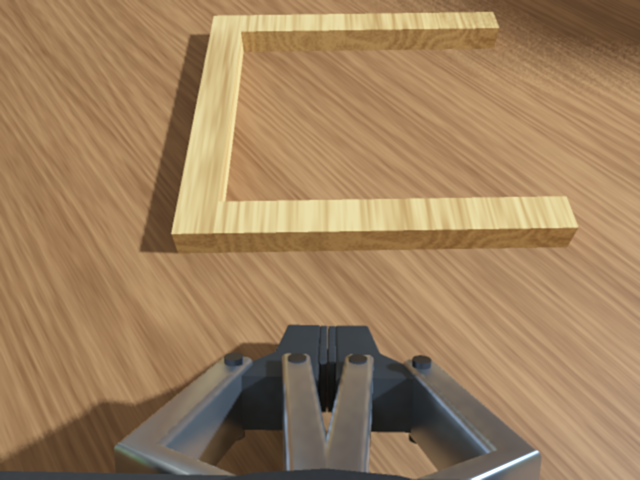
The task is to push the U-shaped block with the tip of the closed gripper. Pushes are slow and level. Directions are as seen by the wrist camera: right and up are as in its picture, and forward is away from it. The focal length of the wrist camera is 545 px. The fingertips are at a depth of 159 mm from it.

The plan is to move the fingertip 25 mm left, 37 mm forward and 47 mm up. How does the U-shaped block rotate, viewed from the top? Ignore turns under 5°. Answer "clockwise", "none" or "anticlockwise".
clockwise

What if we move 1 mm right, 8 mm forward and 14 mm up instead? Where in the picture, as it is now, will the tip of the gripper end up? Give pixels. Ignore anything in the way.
[329, 295]

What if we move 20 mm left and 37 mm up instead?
[257, 219]
